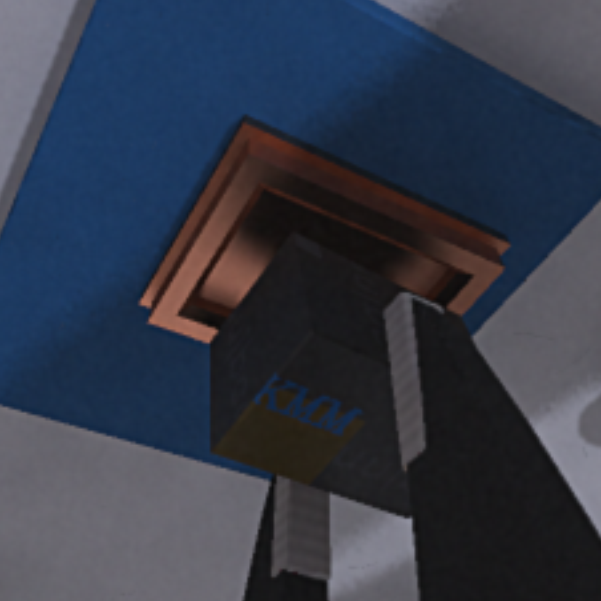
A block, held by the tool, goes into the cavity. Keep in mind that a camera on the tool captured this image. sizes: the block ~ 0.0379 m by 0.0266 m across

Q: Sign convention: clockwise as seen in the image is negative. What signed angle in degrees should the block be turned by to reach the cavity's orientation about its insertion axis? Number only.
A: 5

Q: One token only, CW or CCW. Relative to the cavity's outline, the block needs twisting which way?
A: CCW

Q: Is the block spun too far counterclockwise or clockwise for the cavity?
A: Clockwise

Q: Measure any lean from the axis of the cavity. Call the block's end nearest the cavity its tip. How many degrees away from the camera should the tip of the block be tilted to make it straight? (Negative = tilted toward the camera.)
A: -4°

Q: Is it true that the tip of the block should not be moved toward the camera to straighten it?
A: No

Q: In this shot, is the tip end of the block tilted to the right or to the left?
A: It's tilted to the left.

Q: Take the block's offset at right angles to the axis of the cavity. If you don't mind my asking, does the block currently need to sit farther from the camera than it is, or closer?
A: closer

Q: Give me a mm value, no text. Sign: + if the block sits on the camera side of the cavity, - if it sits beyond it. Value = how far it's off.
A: -1.8

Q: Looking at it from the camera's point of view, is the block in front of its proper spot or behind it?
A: behind

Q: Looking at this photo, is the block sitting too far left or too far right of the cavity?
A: It's sitting too far right.

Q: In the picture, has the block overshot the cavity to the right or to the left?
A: It has overshot to the right.

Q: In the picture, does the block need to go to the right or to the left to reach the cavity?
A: It needs to go to the left.

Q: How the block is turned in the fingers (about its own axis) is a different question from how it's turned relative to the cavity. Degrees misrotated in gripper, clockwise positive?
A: +6°

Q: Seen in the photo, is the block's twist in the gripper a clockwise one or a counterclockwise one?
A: It's a clockwise twist.

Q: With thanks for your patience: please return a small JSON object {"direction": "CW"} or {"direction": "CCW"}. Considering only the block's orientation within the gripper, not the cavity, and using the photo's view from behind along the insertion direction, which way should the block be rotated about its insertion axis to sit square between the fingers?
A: {"direction": "CCW"}
